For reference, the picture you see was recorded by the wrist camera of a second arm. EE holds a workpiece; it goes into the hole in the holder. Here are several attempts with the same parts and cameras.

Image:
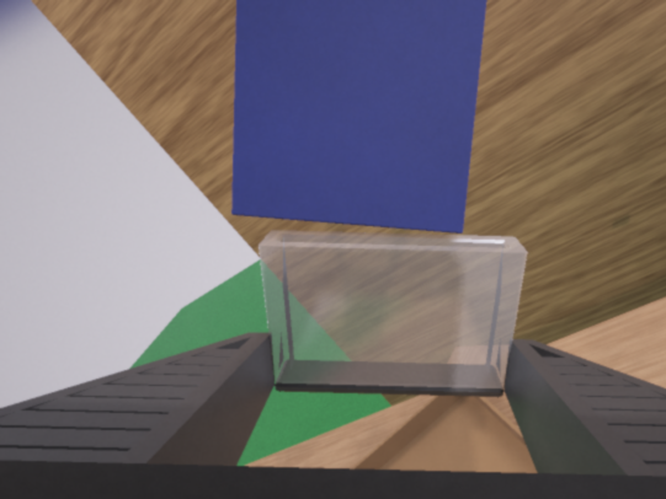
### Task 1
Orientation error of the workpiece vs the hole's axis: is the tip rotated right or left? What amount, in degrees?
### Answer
3.9° left

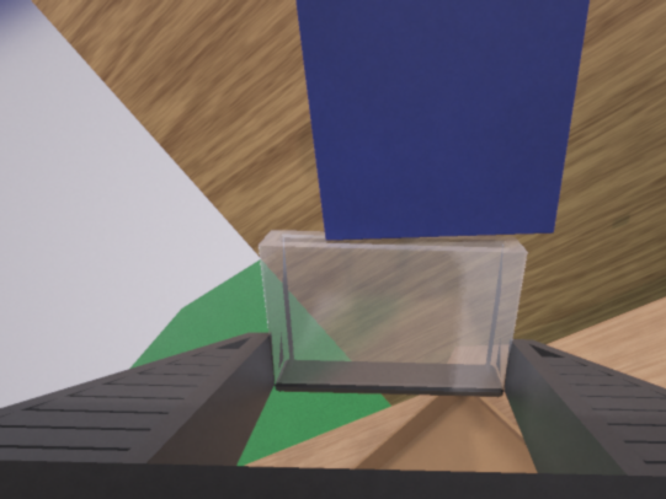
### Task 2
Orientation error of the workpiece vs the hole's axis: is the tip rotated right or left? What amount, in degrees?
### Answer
3.4° right

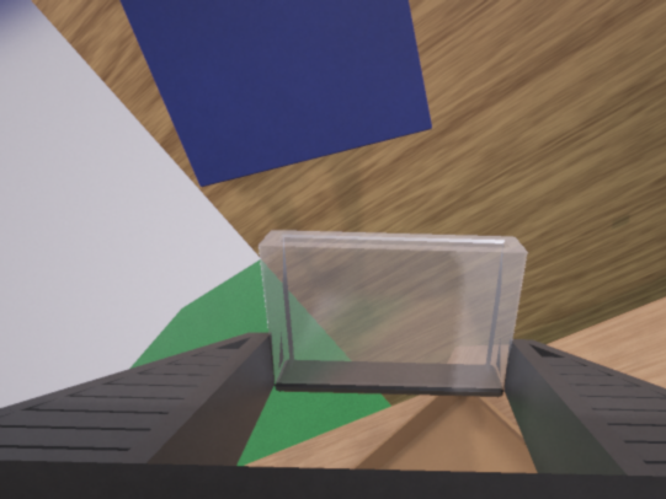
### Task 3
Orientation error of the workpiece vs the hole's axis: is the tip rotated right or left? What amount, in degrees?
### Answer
14.9° right

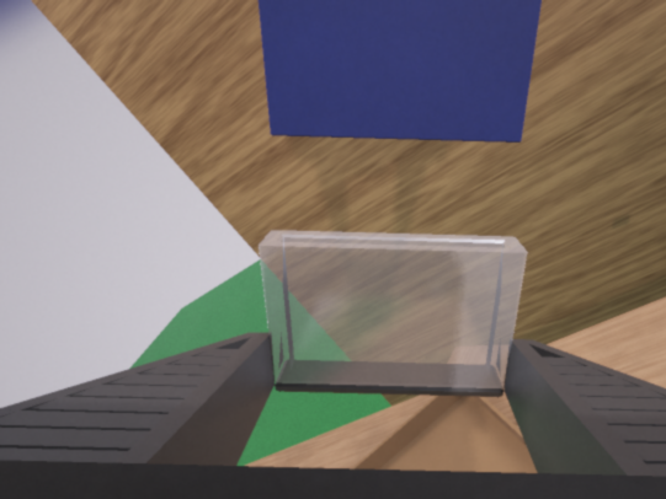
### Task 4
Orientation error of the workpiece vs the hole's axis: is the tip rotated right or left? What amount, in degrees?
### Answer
0.0°

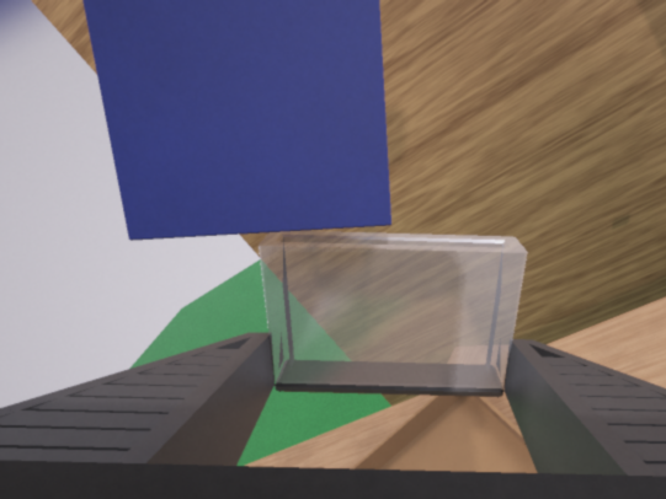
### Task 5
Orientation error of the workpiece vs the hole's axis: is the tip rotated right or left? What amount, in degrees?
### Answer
2.8° right

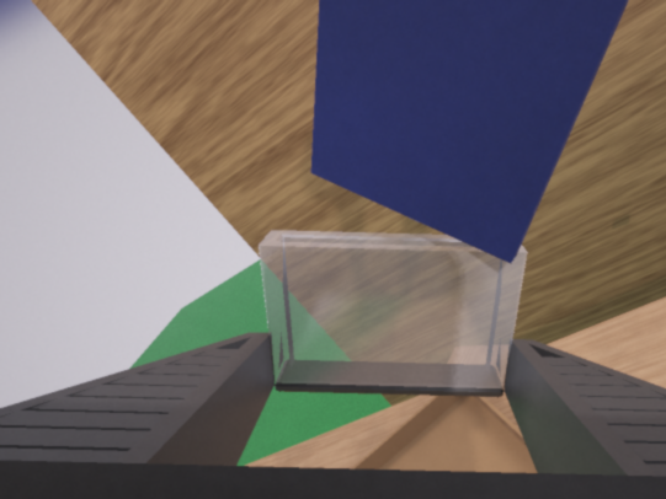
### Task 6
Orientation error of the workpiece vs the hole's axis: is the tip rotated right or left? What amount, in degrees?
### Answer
8.7° left
